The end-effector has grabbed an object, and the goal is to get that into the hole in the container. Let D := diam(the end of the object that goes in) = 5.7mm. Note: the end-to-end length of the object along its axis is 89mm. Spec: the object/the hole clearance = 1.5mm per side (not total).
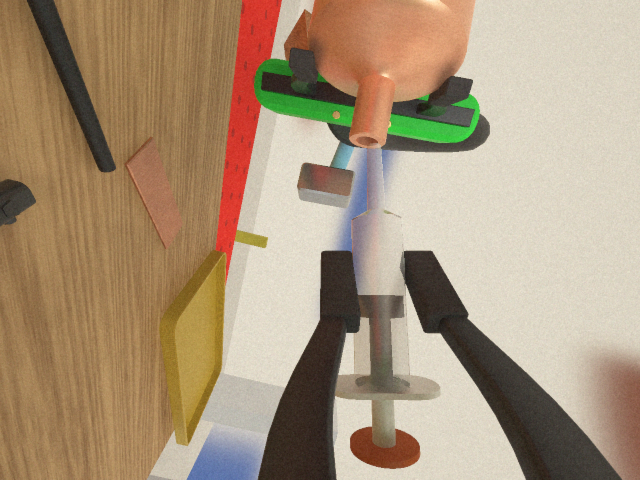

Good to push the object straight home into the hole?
Not yet. Tilt the object's tail end 11 degrees left and 7 degrees to the far side, pivoting on its tip. Shift the object 2.8 mm left and 20.4 mm to the far side. Then guide it straight in.
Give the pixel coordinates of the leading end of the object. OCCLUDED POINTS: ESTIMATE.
(373, 146)
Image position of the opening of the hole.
(366, 141)
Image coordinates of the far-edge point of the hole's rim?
(366, 145)
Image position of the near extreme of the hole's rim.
(367, 136)
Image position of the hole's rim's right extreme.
(377, 142)
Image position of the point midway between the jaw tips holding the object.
(375, 259)
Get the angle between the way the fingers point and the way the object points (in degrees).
48 degrees
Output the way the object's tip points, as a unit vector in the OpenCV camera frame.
[0.00, -0.98, 0.18]
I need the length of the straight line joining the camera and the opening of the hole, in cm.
12.2 cm
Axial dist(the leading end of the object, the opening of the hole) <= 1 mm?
No
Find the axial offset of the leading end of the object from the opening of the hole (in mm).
9.8 mm
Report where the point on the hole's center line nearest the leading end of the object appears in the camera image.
(362, 165)
